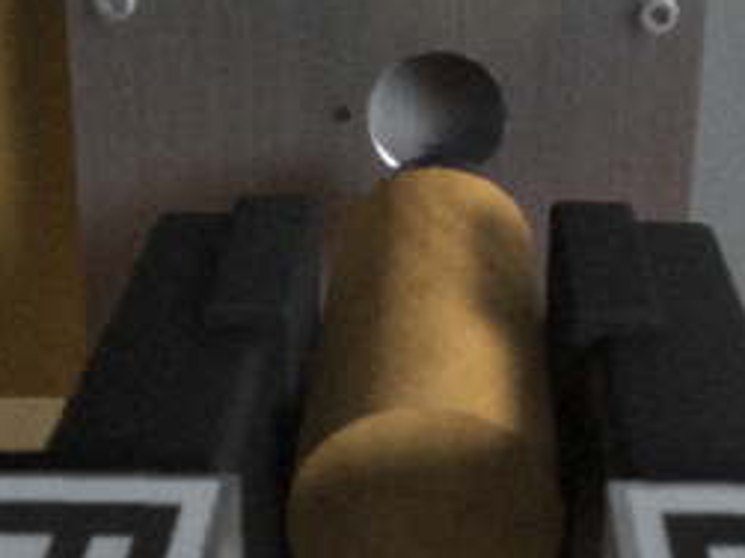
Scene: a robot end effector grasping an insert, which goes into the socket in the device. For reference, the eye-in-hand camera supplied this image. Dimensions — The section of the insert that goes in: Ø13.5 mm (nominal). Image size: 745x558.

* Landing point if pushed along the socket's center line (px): (438,153)

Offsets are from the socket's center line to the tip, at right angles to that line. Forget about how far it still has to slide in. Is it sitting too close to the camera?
No

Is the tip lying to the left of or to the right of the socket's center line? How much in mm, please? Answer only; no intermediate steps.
Right, 0.2 mm
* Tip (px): (436,209)
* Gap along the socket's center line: 11.8 mm
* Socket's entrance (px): (437,115)

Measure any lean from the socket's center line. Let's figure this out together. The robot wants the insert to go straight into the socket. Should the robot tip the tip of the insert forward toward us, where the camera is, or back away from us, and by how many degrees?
Back away from us, 3 degrees.

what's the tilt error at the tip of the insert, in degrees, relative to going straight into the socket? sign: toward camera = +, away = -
+3°
